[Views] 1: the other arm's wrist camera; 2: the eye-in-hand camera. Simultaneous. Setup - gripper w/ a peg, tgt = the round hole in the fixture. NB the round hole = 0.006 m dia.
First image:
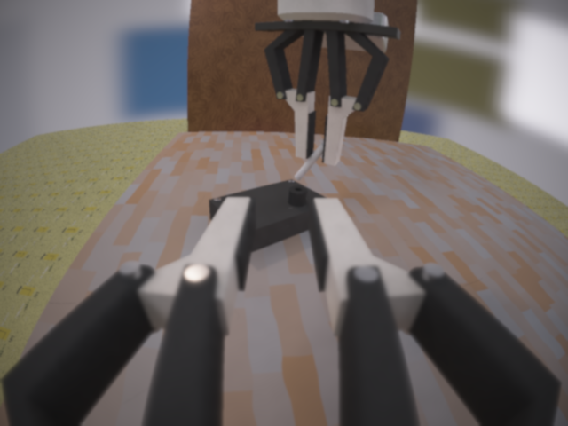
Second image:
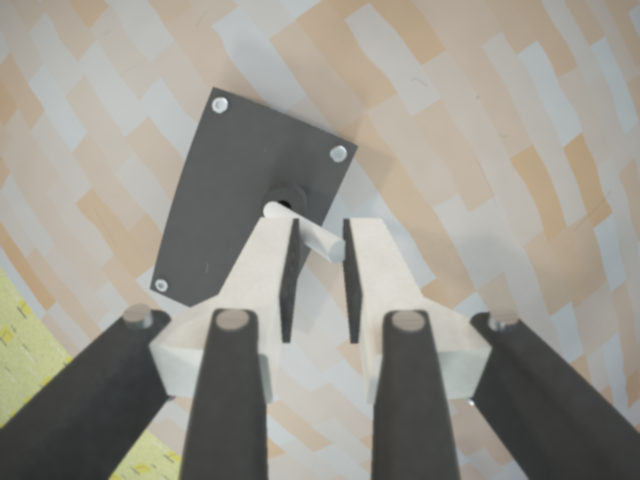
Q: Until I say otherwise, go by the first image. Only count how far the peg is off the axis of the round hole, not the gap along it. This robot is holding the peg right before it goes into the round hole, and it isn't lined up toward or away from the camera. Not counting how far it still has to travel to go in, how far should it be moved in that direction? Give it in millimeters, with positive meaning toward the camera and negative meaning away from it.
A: +2 mm
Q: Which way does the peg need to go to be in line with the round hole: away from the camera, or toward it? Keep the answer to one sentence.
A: It needs to go toward the camera.
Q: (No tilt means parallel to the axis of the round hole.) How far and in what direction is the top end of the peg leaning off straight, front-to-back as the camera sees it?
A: 17° toward the camera
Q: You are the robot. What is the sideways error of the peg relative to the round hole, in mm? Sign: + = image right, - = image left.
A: -2 mm
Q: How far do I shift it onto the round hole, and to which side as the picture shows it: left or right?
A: 2 mm to the right
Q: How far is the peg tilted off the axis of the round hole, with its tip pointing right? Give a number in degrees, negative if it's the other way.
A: -28
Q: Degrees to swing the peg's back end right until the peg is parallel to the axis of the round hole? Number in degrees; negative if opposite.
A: -28
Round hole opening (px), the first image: (298, 189)
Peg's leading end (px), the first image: (297, 177)
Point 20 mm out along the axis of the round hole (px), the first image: (300, 165)
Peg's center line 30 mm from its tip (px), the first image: (319, 151)
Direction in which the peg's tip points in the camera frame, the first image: [-0.50, 0.56, 0.66]
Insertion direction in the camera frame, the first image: [-0.07, 0.87, 0.49]
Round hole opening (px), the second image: (282, 208)
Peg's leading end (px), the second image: (272, 210)
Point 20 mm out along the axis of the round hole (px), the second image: (275, 225)
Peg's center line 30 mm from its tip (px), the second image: (323, 242)
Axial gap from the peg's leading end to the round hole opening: 9 mm
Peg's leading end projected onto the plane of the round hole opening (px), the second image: (275, 204)
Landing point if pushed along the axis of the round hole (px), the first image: (296, 188)
